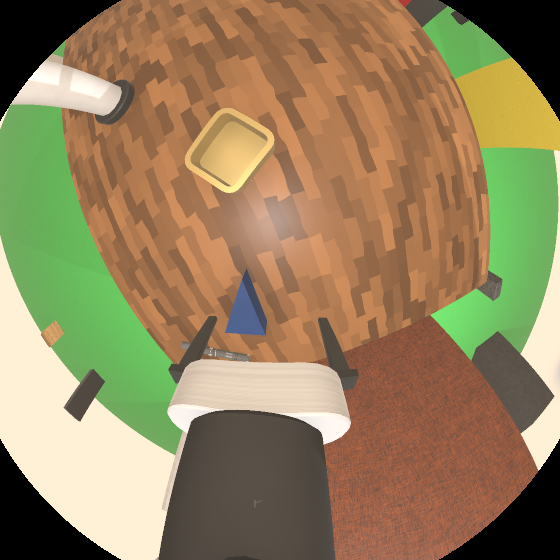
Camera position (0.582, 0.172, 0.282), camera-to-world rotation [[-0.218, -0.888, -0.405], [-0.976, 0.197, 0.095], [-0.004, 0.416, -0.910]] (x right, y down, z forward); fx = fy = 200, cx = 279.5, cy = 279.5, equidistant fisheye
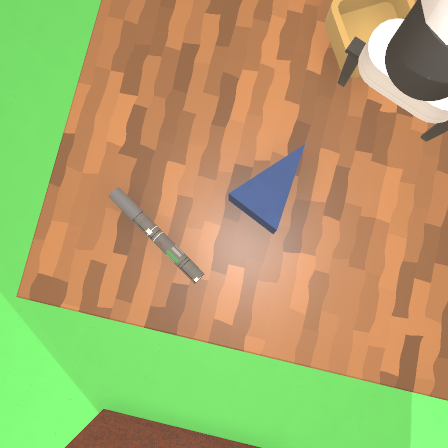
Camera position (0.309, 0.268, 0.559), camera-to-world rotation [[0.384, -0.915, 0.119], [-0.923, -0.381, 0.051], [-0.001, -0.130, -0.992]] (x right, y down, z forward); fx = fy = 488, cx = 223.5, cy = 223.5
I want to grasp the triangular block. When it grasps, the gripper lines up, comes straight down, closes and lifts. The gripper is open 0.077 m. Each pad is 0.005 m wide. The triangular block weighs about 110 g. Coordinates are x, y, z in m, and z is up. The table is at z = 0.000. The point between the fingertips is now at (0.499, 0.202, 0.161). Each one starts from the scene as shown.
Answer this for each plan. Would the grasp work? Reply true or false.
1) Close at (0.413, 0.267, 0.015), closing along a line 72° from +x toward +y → true
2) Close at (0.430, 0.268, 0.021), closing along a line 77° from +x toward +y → true
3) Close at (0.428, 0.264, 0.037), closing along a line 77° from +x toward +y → true
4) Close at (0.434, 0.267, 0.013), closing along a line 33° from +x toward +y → false
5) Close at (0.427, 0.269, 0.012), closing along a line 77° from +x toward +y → true
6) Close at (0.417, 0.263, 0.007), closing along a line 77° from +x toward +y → true
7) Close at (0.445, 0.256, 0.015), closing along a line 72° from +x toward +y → true
